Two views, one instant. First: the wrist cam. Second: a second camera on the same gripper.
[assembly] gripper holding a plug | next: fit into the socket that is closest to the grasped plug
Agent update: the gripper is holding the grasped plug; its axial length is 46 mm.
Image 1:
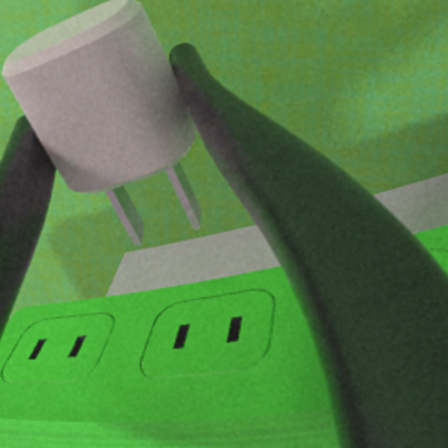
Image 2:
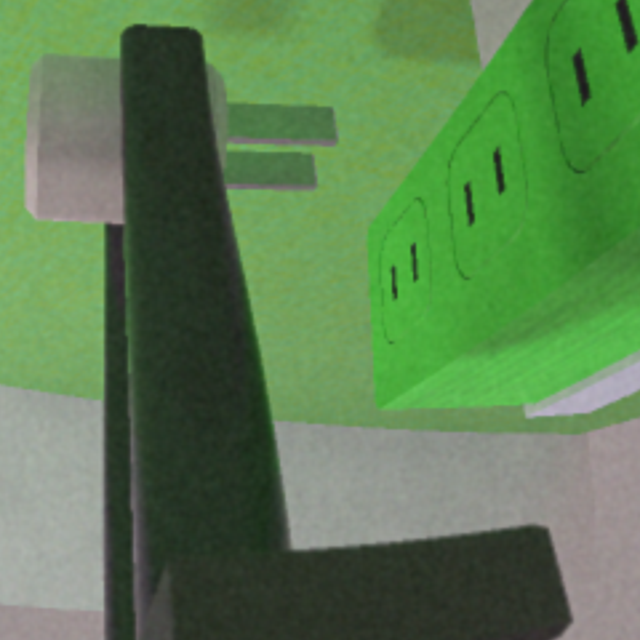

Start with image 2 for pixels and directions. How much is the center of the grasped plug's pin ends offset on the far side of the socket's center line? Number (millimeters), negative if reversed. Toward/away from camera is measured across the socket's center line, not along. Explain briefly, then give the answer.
Image 2: tip at (325, 149), socket at (483, 187)
Image 1: tip at (168, 228), socket at (207, 333)
Let g be the gap along the axis, d the offset away from image 2's camera, and s the offset downward in image 2
s ≈ -4.8 mm
In image 2 it looks 24.9 mm out along the axis: 0.92 g + 0.39 d + 0.01 s = 24.9
In image 1 it looks 2.6 mm across the axis (right is positive): -0.58 d - 0.82 s = 2.6
Solving: g = 26.1 mm, d = 2.3 mm
Answer: 2.3

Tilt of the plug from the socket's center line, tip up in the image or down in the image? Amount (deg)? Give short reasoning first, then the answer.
Tip at (325, 149)
30 mm back along its center line: (132, 143)
If it were straight, that would be at (132, 136)
The difference has a component of 6.9 px down in the image
At about 6.59 px/mm, that's 6.9 / 6.59 = 1.0 mm
Its tail end leans asin(1.0 / 30) = 2° that way, so its tip points up in the image
Answer: Up, 2°

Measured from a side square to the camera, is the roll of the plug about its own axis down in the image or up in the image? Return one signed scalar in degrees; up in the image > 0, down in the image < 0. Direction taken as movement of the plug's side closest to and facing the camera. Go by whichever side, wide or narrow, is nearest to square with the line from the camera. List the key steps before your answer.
Across its tip, its midline runs from (322, 133) to (327, 166)
Square to the camera, that would run from (325, 129) to (324, 169)
So it's rolled about 34° up in the image
Answer: 34

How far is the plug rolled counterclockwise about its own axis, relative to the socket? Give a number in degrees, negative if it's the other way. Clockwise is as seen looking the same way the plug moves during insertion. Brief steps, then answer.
Across its tip, its midline runs from (322, 133) to (327, 166)
Matched to the socket, that would run from (323, 131) to (327, 168)
So it's rolled about 8° counterclockwise
Answer: 8

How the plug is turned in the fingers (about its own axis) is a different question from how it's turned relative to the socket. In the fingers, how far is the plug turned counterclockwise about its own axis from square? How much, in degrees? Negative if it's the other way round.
-9

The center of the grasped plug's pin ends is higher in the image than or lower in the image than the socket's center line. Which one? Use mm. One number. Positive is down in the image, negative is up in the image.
-4.8

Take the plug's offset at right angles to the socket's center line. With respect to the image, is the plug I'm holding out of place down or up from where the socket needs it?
up

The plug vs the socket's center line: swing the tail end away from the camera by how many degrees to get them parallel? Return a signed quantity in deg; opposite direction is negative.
3
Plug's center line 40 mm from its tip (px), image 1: (80, 56)
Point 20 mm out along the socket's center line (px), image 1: (174, 267)
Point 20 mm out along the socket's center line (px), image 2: (365, 183)
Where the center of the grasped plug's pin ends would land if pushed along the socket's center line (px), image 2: (479, 157)
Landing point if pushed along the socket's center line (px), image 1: (211, 315)
